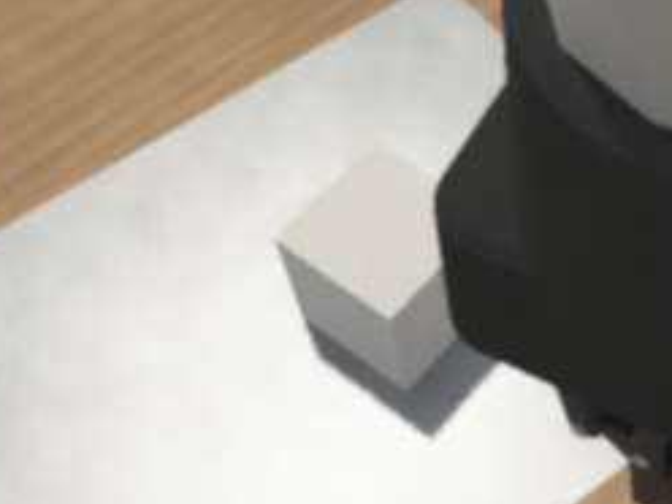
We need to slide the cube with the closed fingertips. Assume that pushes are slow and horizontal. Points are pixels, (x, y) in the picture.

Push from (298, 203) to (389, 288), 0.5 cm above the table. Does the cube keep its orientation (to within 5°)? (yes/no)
yes
